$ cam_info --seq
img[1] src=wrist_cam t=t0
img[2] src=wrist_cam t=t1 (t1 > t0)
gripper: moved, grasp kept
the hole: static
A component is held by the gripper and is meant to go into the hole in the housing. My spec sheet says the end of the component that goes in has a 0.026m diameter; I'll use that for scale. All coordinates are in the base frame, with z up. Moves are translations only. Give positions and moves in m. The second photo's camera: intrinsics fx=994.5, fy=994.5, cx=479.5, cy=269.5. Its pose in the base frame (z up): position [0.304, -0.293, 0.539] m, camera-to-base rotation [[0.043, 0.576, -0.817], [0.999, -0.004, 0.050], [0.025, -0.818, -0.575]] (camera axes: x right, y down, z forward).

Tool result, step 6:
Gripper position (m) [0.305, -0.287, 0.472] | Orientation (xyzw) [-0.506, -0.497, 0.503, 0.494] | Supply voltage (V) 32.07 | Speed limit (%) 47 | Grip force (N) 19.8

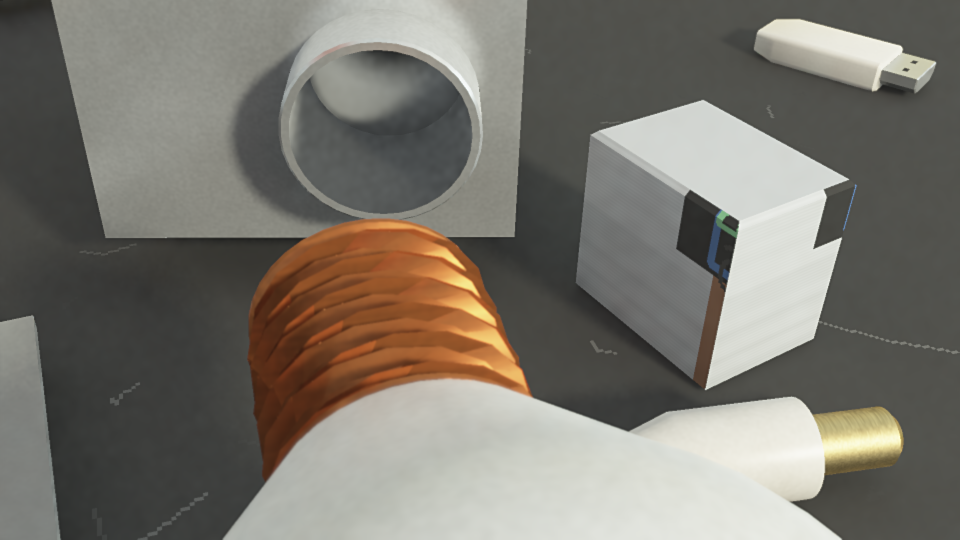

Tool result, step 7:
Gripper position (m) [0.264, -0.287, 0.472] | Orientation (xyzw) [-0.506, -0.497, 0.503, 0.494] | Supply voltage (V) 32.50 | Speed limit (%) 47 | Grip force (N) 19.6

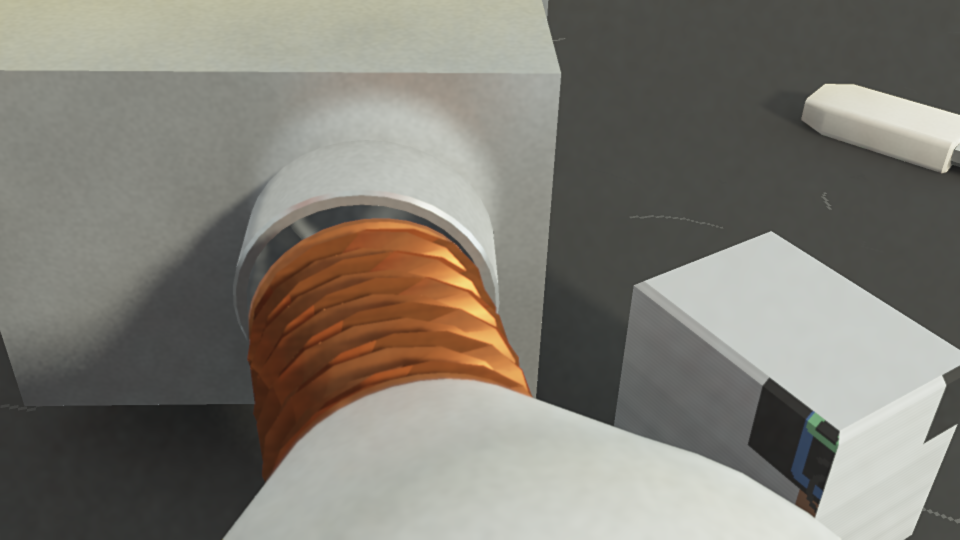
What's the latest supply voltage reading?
32.50 V

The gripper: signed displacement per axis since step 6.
[-0.041, 0.000, 0.000]
